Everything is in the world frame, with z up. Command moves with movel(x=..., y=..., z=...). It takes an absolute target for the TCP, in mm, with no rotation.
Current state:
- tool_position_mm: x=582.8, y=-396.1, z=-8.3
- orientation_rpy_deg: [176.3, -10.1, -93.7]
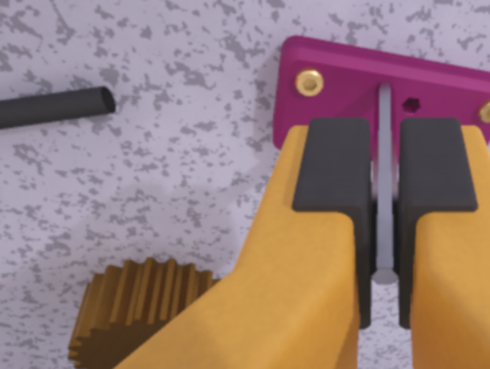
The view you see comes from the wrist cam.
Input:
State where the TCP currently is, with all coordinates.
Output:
x=582.8, y=-396.1, z=-8.3
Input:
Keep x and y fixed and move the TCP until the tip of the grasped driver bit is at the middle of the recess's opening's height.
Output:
movel(x=582.8, y=-396.1, z=-8.8)
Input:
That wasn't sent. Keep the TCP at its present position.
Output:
movel(x=582.8, y=-396.1, z=-8.3)
